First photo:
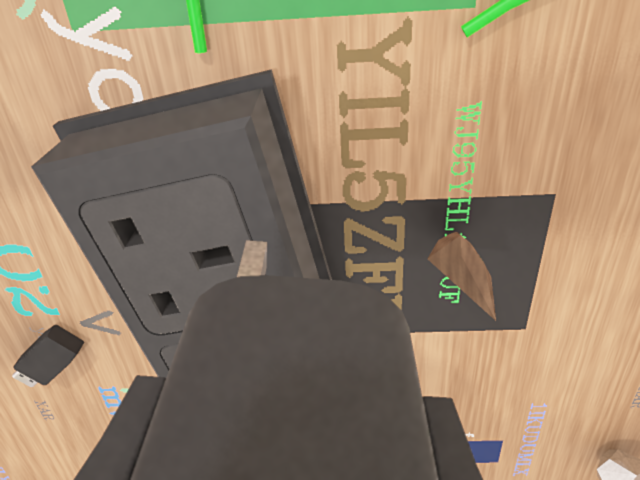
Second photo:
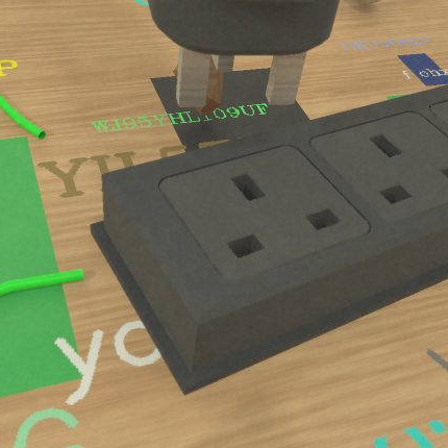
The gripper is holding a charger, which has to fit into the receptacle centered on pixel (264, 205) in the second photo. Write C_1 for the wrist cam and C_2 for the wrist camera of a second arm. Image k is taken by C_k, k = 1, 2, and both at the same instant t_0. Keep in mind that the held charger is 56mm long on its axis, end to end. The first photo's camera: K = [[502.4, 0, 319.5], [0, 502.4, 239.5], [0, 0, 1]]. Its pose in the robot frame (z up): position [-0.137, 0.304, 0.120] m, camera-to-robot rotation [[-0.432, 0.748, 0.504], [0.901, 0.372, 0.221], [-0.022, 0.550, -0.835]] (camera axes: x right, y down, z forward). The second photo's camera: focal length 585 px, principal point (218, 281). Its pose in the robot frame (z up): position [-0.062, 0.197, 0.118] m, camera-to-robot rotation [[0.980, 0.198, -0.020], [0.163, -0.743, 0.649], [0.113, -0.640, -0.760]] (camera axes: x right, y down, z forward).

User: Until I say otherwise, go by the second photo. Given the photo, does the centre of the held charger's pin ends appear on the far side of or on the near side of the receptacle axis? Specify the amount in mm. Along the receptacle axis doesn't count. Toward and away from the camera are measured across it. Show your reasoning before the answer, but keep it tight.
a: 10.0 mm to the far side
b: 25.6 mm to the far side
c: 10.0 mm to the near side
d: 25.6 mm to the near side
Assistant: The second photo: tip at (227, 80), receptacle at (264, 205)
The first photo: tip at (301, 299), receptacle at (183, 263)
Let g be the gap along the axis, d the offset away from the second photo's camera, and s the offset to the right in the second photo
s ≈ -14.3 mm
In the second photo it looks 27.9 mm out along the axis: 0.75 g + 0.66 d + 0.04 s = 27.9
In the first photo it looks 25.0 mm across the axis (right is positive): 1.0 d + 0.04 s = 25.0
Solving: g = 15.5 mm, d = 25.6 mm
Answer: b

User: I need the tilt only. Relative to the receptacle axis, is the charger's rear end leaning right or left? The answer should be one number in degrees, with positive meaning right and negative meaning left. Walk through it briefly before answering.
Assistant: Tip at (227, 80)
10 mm back along its center line: (232, 42)
If it were straight, that would be at (232, 42)
The difference has a component of 0.1 px left
At about 4.23 px/mm, that's 0.1 / 4.23 = 0.0 mm
Its rear end leans asin(0.0 / 10) = 0° that way
Answer: 0

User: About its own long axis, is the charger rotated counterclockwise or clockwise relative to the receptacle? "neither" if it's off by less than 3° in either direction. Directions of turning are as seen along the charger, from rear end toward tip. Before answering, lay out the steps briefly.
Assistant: Across its tip, its midline runs from (171, 81) to (281, 80)
Matched to the receptacle, that would run from (176, 91) to (274, 70)
So it's rolled about 18° clockwise
Answer: Clockwise
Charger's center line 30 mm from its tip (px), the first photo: (292, 421)
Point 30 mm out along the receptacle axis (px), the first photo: (144, 357)
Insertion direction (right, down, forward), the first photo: [0.02, -0.55, 0.83]
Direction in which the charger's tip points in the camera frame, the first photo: [0.02, -0.55, 0.84]
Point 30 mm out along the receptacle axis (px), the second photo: (289, 95)
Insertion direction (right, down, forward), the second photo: [-0.11, 0.64, 0.76]
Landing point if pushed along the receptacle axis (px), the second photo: (220, 132)
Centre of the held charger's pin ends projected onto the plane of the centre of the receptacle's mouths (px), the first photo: (305, 256)
